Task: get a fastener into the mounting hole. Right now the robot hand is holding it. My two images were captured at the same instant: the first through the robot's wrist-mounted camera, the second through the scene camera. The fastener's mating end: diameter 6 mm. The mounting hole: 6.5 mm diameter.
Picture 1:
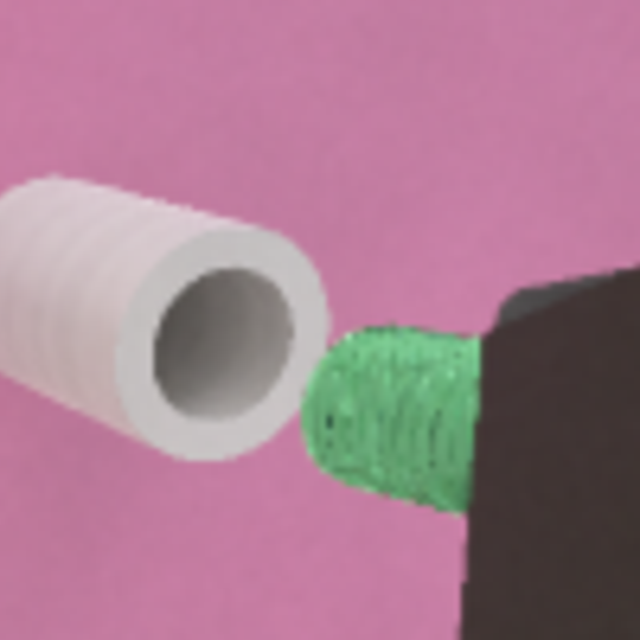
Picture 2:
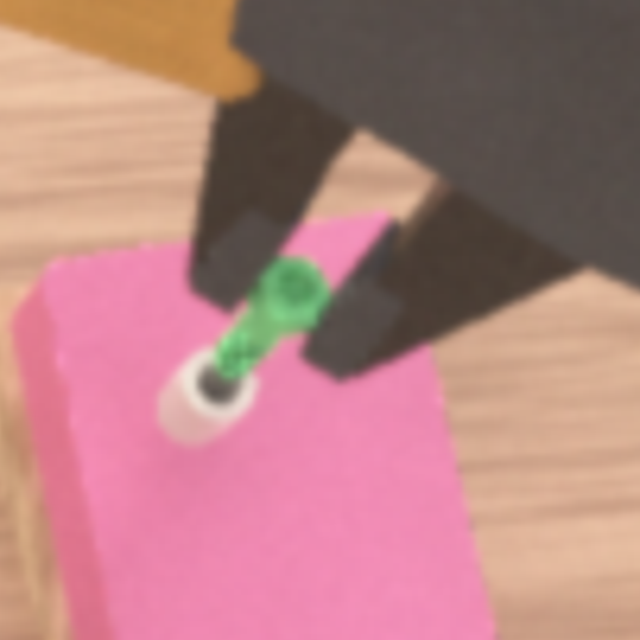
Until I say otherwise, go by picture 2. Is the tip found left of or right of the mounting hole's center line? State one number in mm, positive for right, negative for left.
-1

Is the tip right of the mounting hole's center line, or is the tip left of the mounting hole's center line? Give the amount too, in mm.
1 mm left

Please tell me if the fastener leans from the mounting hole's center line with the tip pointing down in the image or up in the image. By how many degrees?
5° down

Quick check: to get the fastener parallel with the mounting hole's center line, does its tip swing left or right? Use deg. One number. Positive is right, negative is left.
3
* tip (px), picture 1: (368, 405)
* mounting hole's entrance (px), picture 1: (223, 345)
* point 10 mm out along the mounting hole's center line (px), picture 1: (363, 397)
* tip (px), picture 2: (234, 358)
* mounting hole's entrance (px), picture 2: (219, 382)
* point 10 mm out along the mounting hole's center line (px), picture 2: (237, 365)
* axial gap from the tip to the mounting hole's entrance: 12 mm
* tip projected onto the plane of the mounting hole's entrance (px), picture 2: (213, 379)
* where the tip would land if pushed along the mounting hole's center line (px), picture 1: (202, 343)
